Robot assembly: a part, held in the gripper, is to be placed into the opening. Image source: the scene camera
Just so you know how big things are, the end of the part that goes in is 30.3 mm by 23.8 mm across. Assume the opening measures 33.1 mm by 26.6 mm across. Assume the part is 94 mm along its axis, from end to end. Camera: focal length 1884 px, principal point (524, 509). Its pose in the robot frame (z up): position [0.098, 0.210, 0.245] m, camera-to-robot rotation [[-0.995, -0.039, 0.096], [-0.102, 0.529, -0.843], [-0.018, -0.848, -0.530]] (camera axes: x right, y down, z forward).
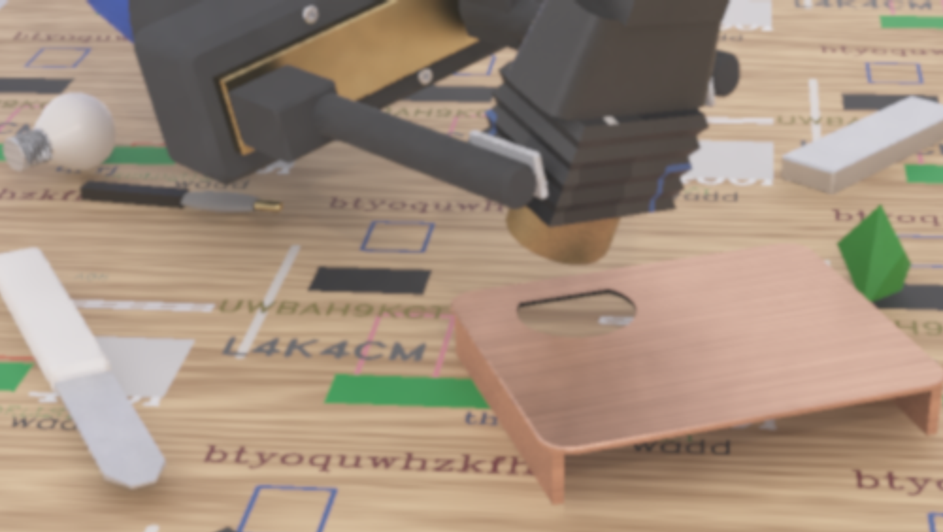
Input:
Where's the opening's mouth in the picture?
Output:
(576, 310)
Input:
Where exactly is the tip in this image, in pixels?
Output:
(556, 235)
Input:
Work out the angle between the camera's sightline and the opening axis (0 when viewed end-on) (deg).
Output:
64
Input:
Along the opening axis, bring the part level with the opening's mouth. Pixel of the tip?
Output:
(556, 286)
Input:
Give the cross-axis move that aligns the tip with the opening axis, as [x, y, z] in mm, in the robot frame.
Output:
[-6.8, 15.0, 0.0]
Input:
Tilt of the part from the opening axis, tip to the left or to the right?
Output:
Left
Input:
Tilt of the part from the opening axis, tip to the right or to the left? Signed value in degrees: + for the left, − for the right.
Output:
+18
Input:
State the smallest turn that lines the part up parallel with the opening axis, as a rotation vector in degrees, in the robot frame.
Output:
[4, 18, 0]
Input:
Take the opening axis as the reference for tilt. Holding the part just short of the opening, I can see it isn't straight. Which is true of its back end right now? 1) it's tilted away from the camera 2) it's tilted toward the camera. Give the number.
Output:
2
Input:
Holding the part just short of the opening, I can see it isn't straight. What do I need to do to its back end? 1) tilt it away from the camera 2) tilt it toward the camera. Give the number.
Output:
1
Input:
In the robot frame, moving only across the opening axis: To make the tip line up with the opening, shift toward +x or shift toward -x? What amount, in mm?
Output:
6.8 mm -x
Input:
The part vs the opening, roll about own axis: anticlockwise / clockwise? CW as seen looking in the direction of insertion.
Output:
Anticlockwise
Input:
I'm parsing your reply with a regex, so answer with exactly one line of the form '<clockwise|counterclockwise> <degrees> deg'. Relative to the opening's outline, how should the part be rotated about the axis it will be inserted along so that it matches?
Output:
clockwise 21 deg
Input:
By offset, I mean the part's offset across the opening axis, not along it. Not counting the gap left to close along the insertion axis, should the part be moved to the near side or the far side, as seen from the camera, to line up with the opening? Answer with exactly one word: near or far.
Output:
near
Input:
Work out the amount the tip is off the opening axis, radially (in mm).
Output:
16.4
